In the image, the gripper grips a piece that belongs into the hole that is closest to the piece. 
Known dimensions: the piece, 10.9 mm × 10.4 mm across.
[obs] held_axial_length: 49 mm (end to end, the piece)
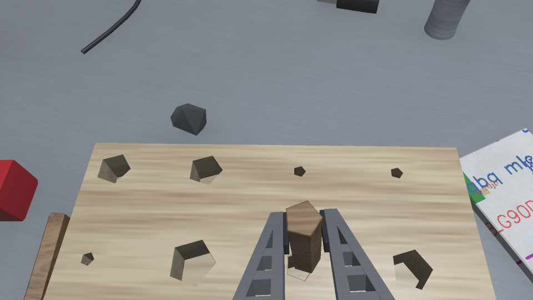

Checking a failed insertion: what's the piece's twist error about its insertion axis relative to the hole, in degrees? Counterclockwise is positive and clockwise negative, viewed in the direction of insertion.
4°
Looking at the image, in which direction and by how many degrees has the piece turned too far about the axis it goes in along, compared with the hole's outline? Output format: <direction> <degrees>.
counterclockwise 4
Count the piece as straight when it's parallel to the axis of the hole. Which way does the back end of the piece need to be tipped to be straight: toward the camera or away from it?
The back end needs to be tipped away from the camera.
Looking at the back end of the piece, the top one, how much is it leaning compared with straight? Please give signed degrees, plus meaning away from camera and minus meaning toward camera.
-3°
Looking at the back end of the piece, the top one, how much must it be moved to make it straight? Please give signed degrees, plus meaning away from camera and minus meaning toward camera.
+3°
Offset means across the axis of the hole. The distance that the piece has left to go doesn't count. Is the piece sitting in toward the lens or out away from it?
out
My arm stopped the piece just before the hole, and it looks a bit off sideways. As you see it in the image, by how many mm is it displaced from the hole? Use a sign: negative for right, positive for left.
-2 mm
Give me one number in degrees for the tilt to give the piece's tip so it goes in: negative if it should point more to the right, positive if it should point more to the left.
+3°
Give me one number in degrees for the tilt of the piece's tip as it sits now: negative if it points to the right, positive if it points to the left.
-3°
